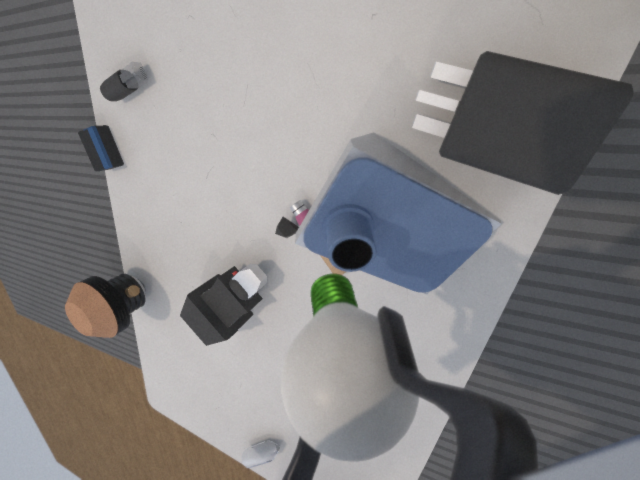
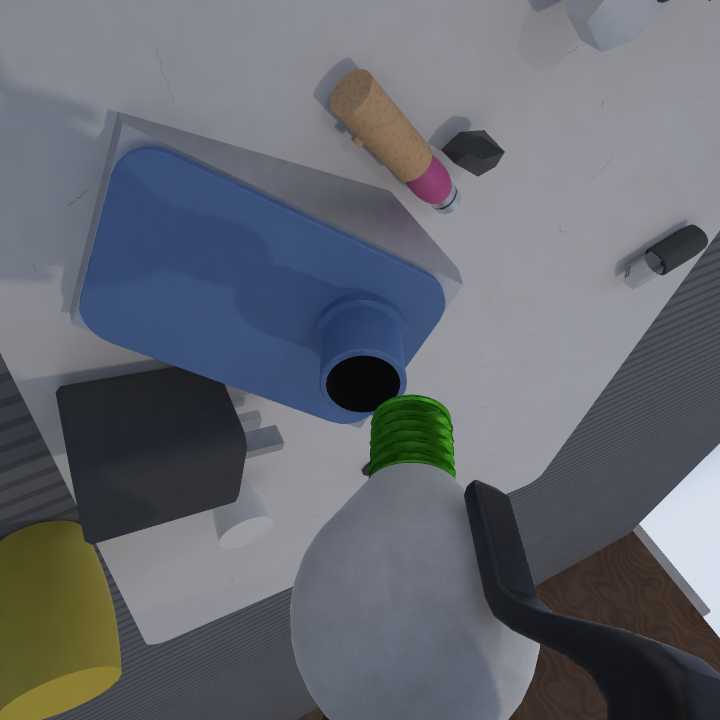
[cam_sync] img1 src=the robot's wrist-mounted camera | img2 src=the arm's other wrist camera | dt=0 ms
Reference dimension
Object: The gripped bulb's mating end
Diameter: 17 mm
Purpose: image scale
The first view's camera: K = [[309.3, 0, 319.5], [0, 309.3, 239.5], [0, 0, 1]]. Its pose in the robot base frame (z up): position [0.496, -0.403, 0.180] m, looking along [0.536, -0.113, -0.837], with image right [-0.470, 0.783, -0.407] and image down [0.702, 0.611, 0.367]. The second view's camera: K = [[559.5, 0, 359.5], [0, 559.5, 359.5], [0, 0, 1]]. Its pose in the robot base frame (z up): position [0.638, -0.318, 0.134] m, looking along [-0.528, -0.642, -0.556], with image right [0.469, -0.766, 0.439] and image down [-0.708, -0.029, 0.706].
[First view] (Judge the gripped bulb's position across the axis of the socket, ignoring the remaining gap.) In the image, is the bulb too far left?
Yes
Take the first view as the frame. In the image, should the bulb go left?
No
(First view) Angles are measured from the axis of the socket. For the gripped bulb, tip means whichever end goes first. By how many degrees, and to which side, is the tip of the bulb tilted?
5° to the left
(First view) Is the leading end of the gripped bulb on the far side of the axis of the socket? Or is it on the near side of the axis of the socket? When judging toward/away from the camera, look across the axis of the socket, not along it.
far side
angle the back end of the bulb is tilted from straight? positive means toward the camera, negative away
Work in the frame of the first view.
+6°
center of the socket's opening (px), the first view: (352, 254)
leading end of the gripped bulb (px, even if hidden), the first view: (331, 289)
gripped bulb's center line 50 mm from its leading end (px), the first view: (356, 416)
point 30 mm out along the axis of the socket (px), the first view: (361, 310)
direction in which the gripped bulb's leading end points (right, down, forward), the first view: [-0.10, -0.51, 0.85]
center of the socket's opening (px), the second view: (363, 385)
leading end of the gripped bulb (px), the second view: (411, 419)
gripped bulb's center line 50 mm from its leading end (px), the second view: (413, 686)
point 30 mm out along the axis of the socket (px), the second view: (366, 485)
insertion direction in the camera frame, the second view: [-0.02, -0.61, 0.79]
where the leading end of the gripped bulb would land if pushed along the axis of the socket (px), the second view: (405, 371)
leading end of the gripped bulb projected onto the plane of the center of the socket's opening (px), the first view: (329, 262)
